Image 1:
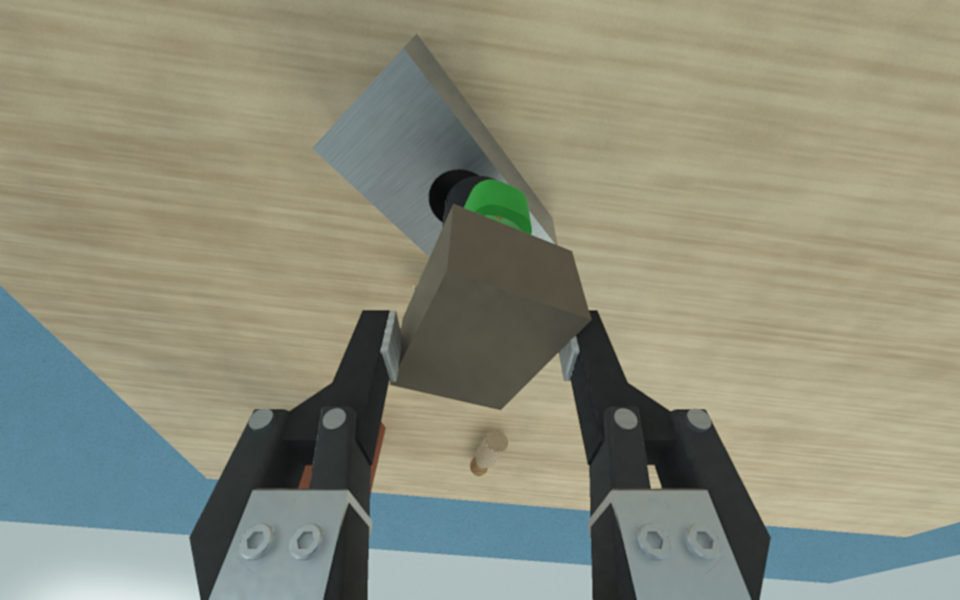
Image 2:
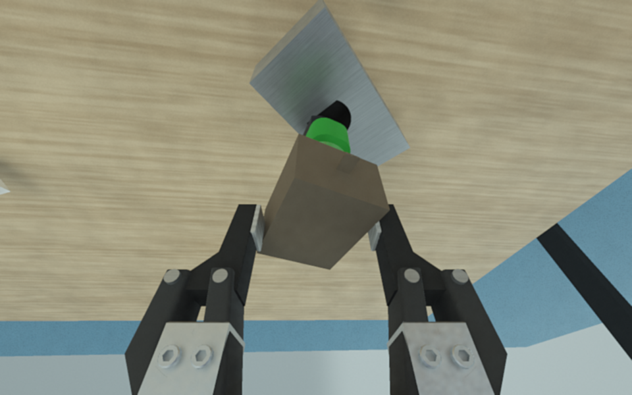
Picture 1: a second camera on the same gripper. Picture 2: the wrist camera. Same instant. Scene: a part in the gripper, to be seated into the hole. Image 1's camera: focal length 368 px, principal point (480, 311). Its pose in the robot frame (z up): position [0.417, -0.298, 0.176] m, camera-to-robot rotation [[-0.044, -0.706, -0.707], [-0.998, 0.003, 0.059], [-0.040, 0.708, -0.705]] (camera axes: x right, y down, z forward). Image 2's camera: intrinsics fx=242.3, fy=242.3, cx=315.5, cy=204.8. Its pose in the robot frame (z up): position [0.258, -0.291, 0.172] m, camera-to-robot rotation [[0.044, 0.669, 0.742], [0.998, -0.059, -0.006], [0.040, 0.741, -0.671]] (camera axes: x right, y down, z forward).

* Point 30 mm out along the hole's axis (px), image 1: (454, 240)
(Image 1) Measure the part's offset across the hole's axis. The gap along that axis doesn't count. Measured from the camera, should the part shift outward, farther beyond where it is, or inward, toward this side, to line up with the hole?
Outward
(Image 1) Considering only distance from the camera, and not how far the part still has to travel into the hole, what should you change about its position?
Move it farther from the camera
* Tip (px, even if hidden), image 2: (316, 136)
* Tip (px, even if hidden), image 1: (479, 207)
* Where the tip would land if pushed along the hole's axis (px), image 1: (480, 193)
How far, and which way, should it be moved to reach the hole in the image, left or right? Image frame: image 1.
8.4 mm left
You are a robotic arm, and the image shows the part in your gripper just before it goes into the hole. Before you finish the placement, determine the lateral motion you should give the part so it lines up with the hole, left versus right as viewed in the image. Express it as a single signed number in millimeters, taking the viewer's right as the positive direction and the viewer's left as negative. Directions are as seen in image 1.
-8.4 mm
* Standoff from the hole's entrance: 11.3 mm
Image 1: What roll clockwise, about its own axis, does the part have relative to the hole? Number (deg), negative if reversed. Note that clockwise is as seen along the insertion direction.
-27
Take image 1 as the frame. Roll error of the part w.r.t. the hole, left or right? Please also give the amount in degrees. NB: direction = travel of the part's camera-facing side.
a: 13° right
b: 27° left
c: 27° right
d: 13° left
b
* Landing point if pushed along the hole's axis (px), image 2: (315, 126)
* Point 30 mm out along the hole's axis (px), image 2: (333, 148)
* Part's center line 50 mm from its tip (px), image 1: (479, 291)
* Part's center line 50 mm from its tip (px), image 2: (316, 191)
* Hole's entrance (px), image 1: (460, 201)
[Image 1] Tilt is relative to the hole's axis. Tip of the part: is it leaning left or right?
Left.
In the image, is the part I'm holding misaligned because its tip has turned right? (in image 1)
No
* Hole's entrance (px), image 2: (329, 121)
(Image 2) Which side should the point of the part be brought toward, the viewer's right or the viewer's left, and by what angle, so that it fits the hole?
The viewer's left, 2°
